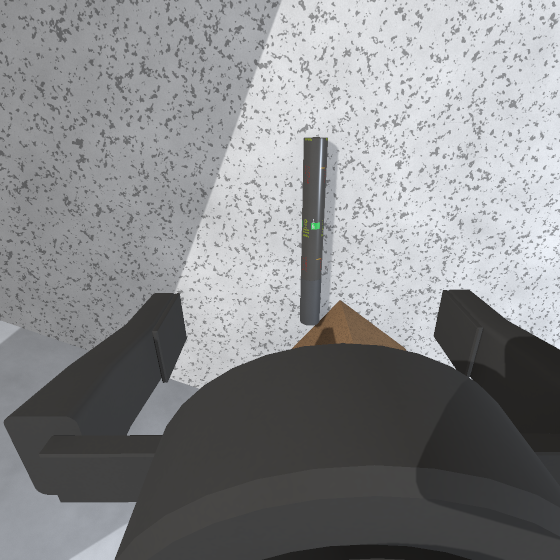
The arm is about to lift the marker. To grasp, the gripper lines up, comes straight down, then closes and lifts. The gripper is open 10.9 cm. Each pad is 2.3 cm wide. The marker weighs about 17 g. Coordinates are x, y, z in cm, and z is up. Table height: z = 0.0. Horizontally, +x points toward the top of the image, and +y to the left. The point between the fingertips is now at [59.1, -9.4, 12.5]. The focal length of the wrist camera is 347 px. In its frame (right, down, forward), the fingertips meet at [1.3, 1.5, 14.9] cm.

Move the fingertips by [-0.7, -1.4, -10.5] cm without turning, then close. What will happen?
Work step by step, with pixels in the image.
Open fingertips: [242, 248] and [395, 246]
Their height above the table: 2.0 cm
Way in: clear.
Between the pads: nothing. They close 0.4 cm short of it.
Answer: The fingers miss it, and close on air.
